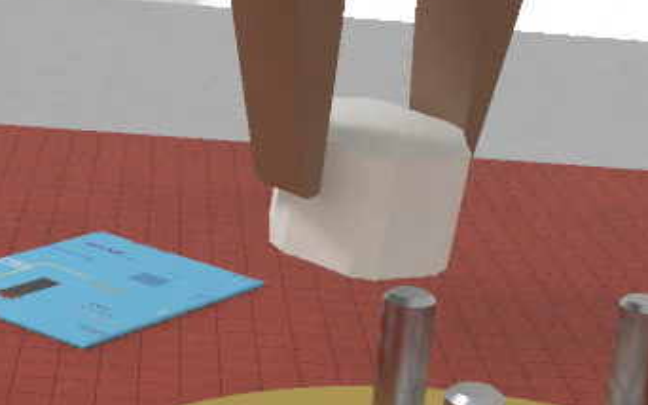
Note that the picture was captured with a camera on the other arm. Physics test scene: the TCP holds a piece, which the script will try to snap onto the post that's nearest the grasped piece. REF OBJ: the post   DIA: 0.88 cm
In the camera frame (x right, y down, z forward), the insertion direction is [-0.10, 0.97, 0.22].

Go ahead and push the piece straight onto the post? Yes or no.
No. Swing the piece's top 5 degrees left and 4 degrees away from the camera, pivoting on its lower end. Move the piece 10 mm right and 6 mm towards the camera. Then push it straight on.
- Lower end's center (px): (356, 242)
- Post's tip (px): (410, 292)
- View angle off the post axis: 72 degrees
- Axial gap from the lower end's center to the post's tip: 6 mm
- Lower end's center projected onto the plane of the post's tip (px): (352, 275)
